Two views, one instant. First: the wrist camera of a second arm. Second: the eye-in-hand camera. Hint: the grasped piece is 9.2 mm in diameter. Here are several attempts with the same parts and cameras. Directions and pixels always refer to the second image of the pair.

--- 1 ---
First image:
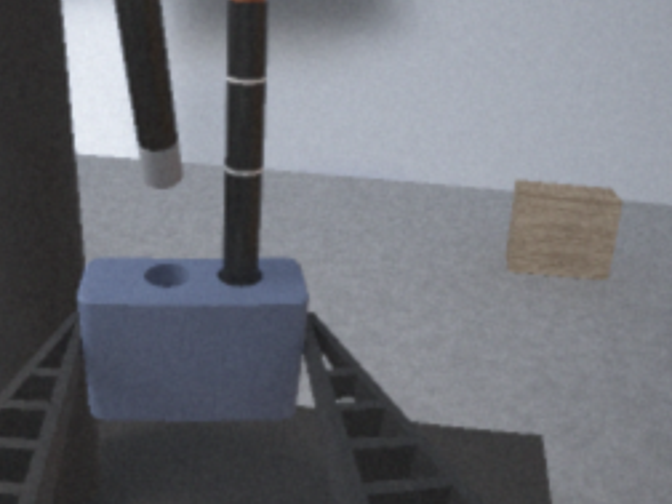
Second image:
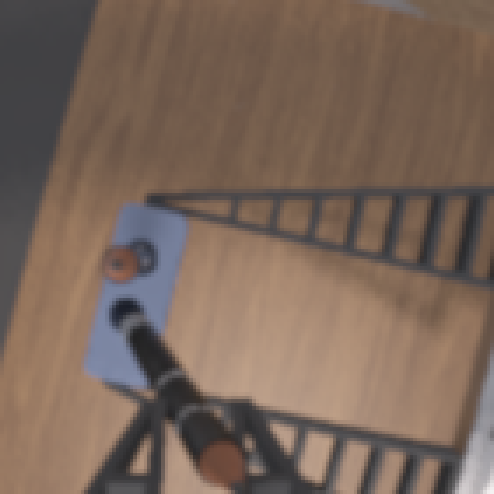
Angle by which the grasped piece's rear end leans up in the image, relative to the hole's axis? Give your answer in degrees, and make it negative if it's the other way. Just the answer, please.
-8.6
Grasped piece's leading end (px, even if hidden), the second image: (136, 329)
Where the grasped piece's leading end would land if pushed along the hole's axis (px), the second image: (142, 319)

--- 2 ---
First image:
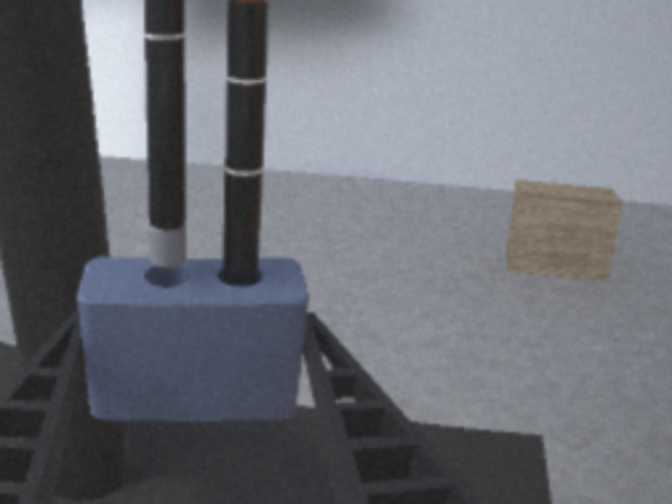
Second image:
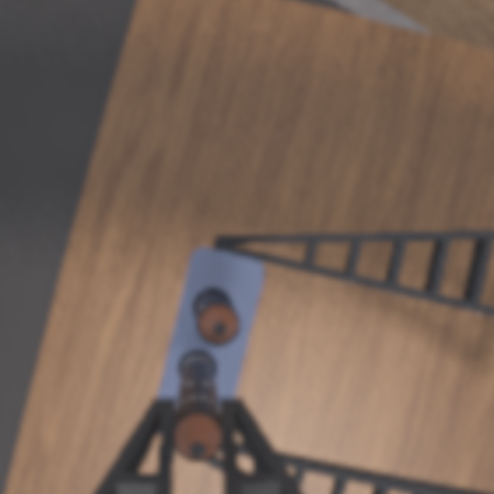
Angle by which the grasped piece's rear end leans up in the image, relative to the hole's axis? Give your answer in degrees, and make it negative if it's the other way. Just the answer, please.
0.1
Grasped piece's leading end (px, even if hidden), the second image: (197, 370)
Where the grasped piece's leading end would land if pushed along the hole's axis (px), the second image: (197, 368)

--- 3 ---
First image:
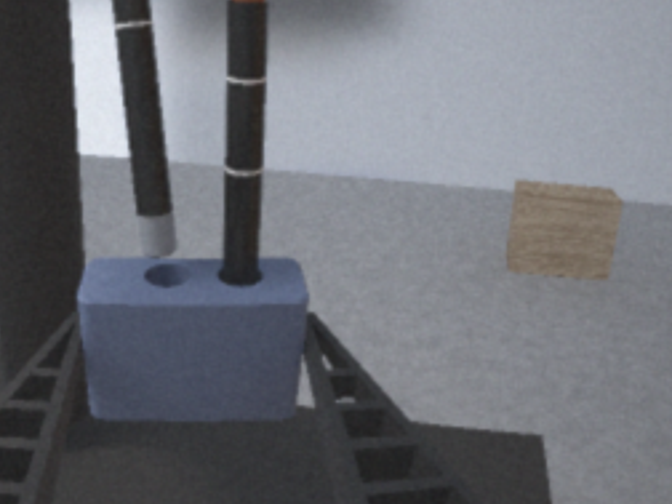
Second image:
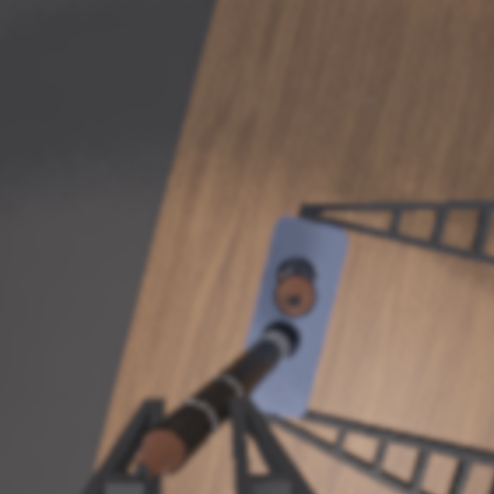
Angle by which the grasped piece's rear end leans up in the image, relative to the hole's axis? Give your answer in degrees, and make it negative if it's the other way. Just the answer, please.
-3.5
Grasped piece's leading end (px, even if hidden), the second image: (273, 347)
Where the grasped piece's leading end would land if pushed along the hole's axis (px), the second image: (274, 344)

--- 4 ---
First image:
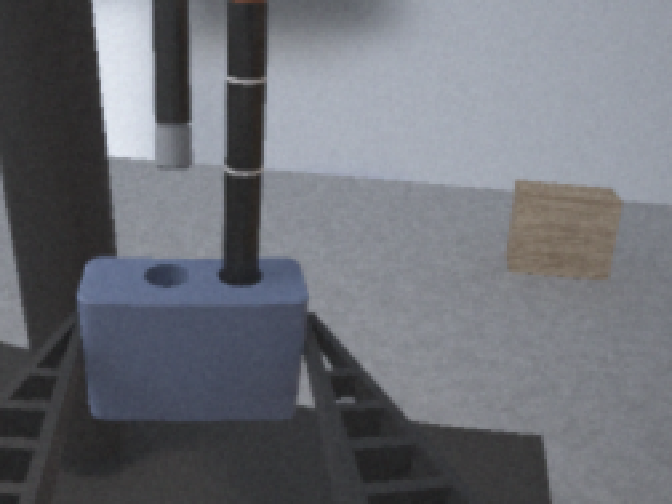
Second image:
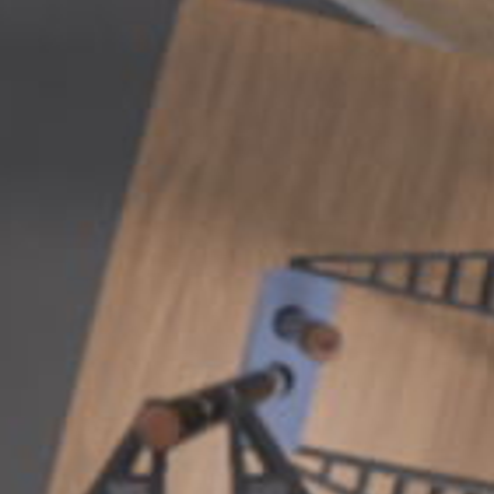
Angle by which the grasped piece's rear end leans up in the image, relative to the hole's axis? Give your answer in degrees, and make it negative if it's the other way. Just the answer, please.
2.7
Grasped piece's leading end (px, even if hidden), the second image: (269, 382)
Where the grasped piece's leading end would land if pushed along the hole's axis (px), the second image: (261, 370)

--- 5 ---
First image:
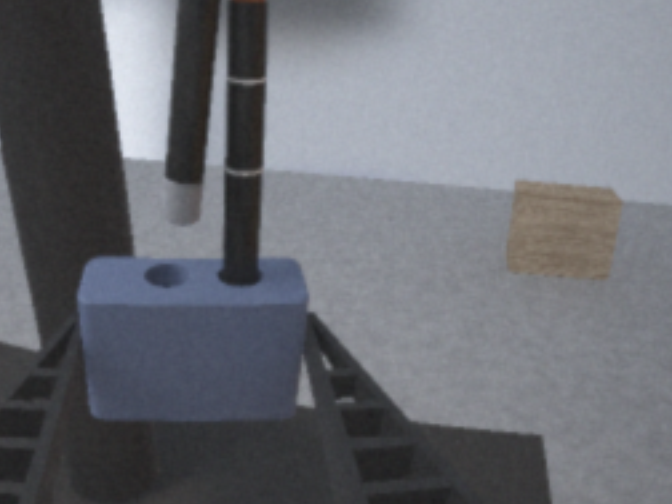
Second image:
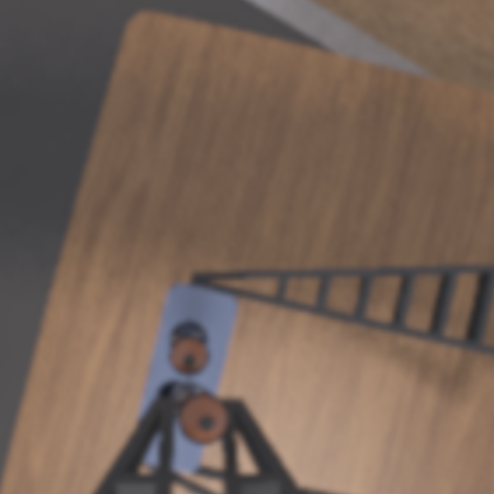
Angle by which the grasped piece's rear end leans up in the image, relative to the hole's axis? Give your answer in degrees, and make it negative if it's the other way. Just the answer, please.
4.5
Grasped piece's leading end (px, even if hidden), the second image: (188, 396)
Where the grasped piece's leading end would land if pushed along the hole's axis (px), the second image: (188, 389)
